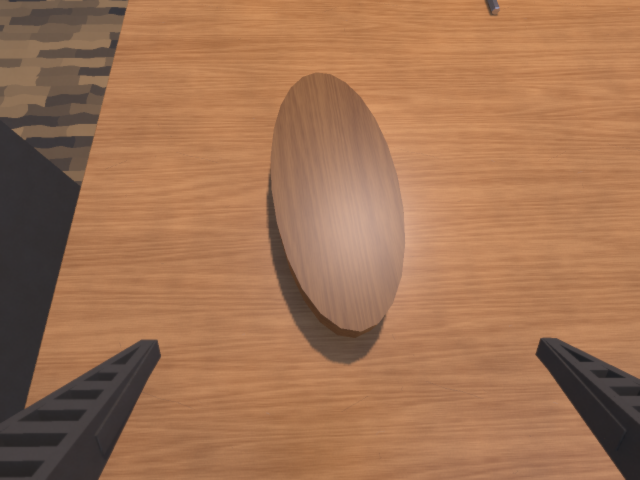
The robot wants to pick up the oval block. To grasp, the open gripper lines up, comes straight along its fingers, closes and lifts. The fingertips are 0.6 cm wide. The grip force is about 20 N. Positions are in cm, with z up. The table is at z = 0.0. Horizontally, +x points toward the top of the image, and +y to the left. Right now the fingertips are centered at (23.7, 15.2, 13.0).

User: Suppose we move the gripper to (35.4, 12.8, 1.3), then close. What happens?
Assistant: A finger hits the oval block on the way in.

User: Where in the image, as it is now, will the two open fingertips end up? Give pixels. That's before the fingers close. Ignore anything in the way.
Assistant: (287, 193) and (438, 193)
